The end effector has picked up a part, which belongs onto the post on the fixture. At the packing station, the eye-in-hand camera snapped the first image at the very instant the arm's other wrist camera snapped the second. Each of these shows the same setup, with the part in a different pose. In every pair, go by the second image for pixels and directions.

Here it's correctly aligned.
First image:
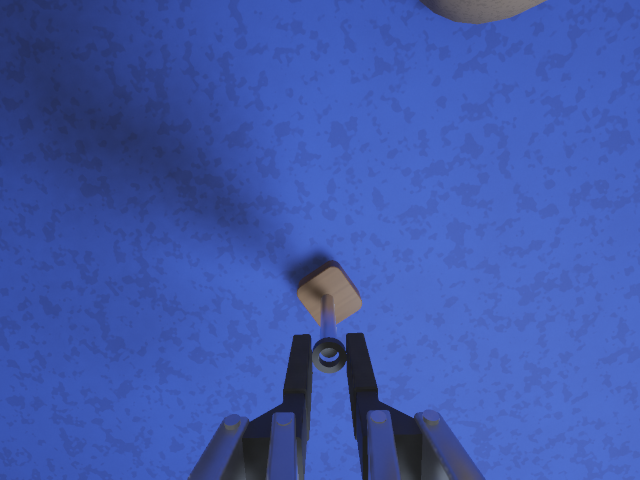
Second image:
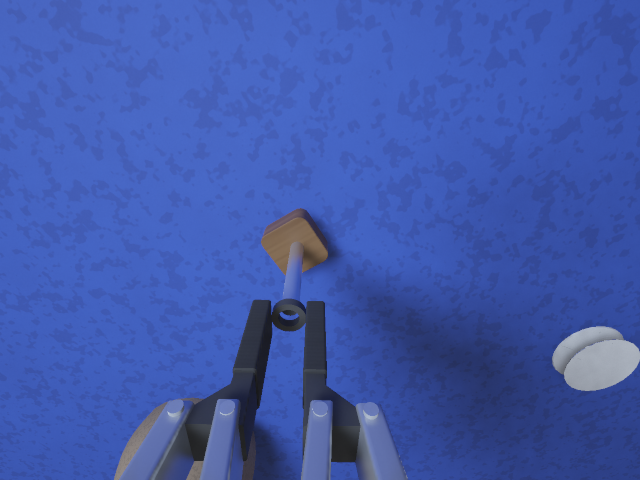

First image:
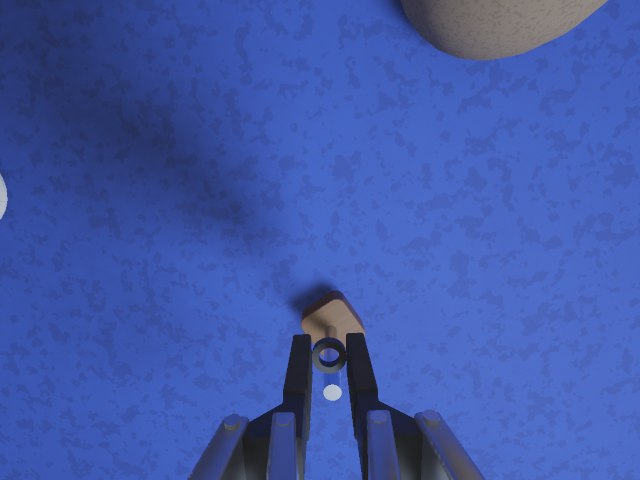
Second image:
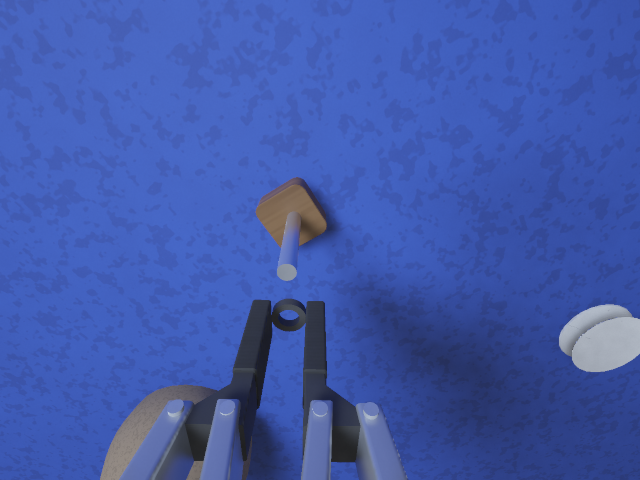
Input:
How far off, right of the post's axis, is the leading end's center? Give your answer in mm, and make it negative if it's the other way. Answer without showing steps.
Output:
3

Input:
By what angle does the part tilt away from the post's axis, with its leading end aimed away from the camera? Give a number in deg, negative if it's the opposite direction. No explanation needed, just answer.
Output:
0
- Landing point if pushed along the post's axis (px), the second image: (289, 311)
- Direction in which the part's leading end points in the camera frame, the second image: [-0.01, -0.45, 0.89]
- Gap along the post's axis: 0 mm

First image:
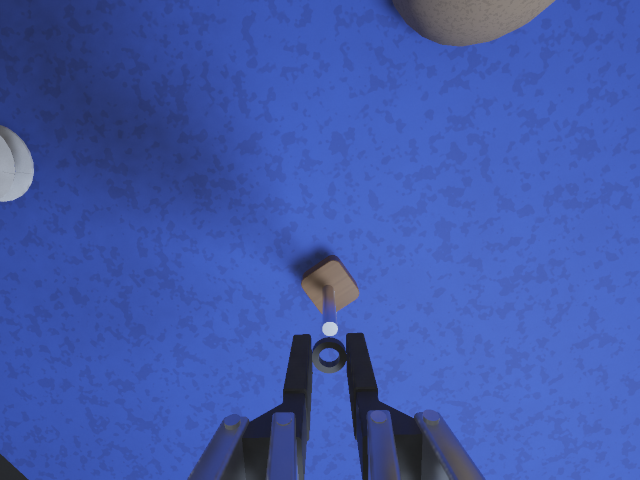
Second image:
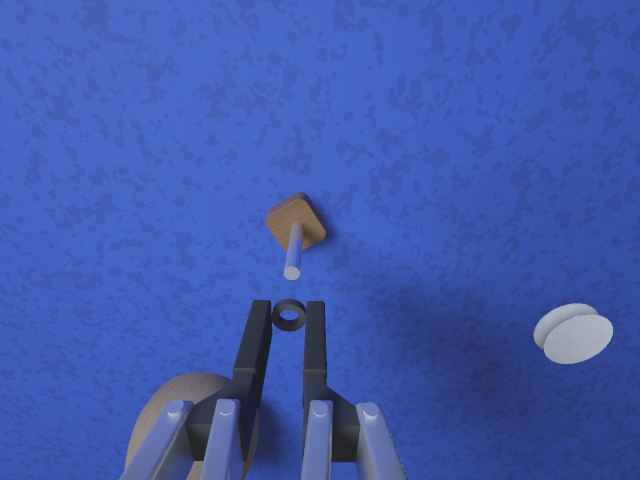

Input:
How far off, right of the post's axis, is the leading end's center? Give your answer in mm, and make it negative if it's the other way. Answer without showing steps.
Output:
1

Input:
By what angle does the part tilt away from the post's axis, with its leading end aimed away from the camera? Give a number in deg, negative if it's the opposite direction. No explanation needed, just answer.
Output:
0
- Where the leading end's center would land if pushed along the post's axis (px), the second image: (293, 277)
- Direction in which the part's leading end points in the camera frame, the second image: [-0.01, -0.45, 0.89]
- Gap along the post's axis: 29 mm

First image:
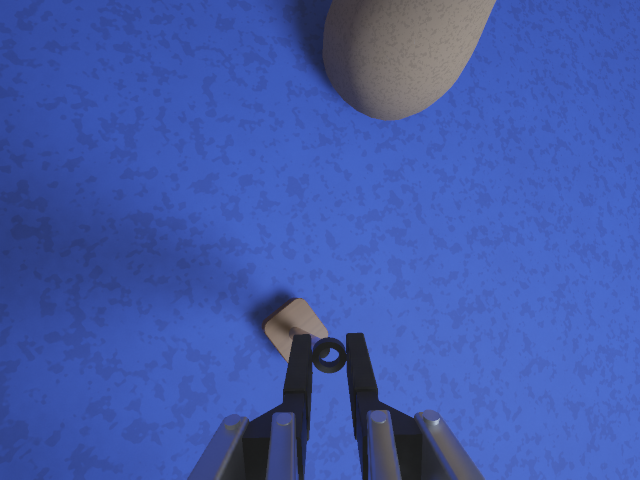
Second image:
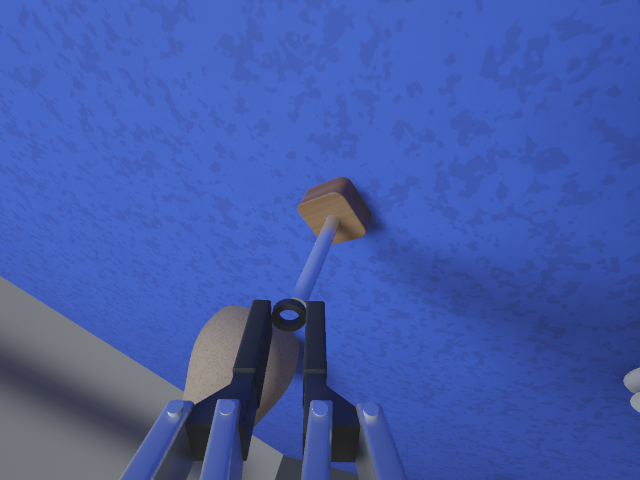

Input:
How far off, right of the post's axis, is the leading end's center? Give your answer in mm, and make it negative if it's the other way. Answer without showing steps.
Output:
-2

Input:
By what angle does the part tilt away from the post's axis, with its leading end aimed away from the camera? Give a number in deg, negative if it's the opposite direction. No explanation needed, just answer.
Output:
24
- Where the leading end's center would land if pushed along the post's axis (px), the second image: (294, 301)
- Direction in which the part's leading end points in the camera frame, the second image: [-0.01, -0.45, 0.89]
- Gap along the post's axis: 6 mm

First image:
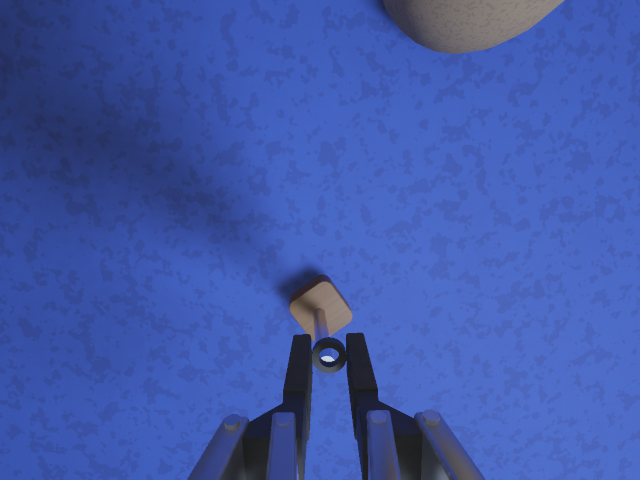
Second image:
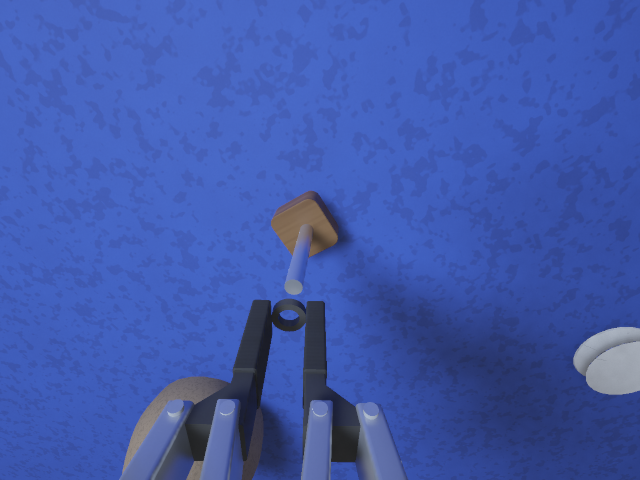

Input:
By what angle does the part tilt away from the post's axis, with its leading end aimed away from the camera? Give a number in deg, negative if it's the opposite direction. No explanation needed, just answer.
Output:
2
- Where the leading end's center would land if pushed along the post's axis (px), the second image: (291, 303)
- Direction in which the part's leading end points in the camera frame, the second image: [-0.01, -0.45, 0.89]
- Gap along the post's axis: 6 mm

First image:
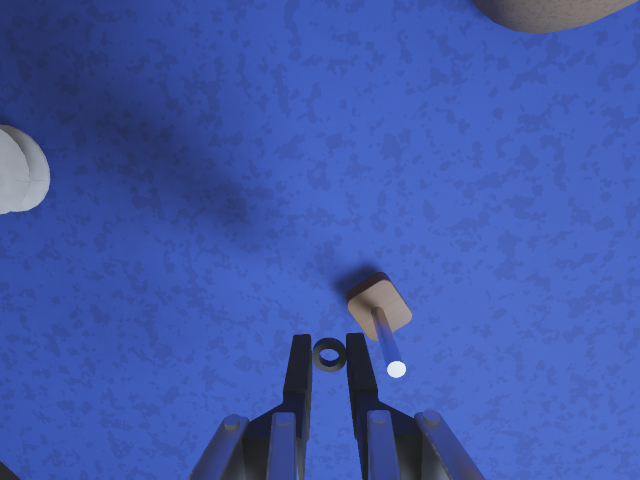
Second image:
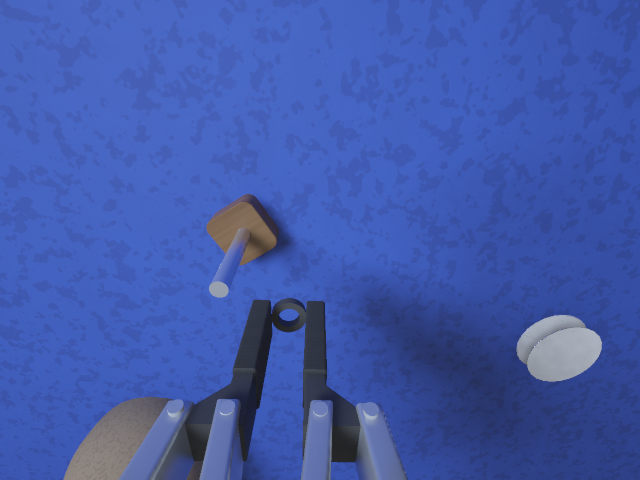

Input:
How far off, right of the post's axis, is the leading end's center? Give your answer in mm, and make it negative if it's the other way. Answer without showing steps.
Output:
34

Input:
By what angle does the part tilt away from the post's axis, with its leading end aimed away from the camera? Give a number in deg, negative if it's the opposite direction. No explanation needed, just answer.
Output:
5
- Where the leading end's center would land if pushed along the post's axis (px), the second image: (289, 309)
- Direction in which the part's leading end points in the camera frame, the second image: [-0.09, -0.37, 0.93]
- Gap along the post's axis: 2 mm
